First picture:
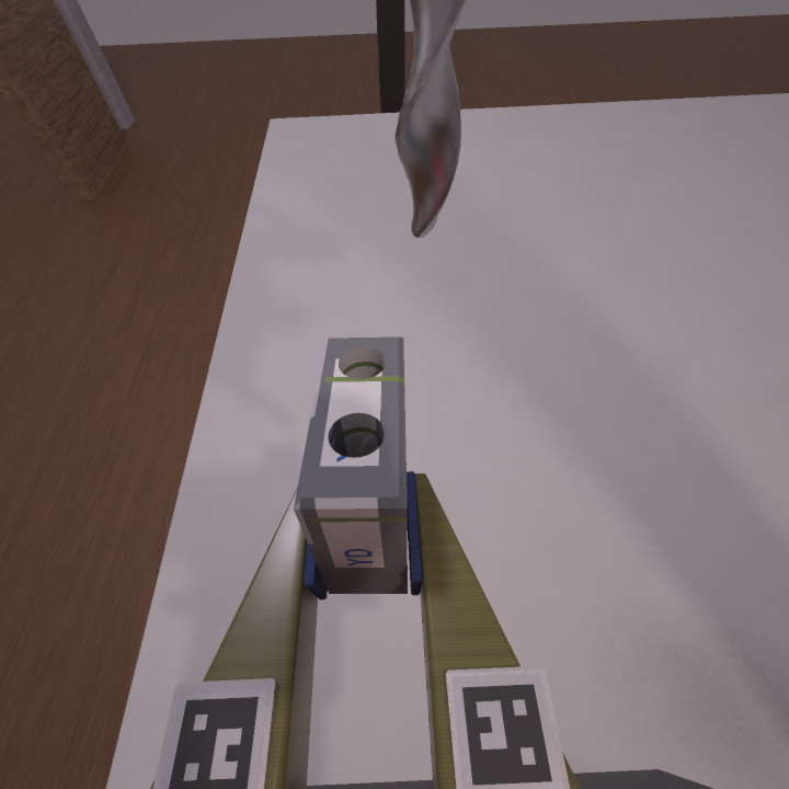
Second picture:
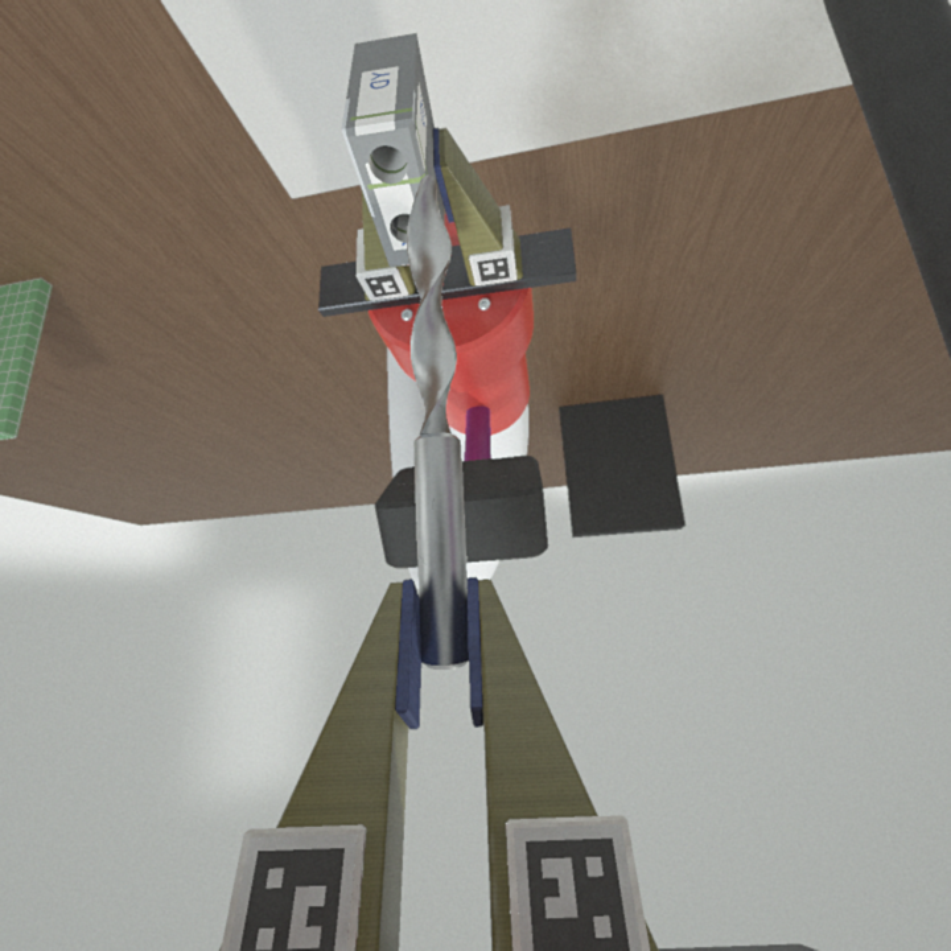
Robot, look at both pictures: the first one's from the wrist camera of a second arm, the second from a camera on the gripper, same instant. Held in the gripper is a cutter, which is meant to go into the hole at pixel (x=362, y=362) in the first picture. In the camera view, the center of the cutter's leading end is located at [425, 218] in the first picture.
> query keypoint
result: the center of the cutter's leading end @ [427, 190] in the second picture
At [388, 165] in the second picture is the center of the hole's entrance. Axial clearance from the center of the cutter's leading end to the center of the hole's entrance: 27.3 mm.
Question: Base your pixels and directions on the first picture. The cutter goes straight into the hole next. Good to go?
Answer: No. Tilt the cutter's back end 18.4 deg further from the camera, pivoting on its leading end. Move the cutter 14 mm to the left and 9 mm nearer to the camera. Then guide it straight in.
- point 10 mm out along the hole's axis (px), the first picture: [358, 325]
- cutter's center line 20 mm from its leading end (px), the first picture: [429, 105]
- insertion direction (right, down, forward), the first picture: [0.02, 0.69, 0.73]
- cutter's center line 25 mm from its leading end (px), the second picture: [431, 293]
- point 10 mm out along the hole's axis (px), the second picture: [386, 189]
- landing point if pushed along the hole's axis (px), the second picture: [428, 120]
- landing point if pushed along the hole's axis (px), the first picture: [421, 334]
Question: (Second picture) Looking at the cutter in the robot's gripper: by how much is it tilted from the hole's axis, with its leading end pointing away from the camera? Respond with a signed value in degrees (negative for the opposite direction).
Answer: -17.8
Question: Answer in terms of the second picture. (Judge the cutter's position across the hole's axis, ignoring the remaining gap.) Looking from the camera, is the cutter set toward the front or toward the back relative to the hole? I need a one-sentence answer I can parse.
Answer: It is set toward the front.
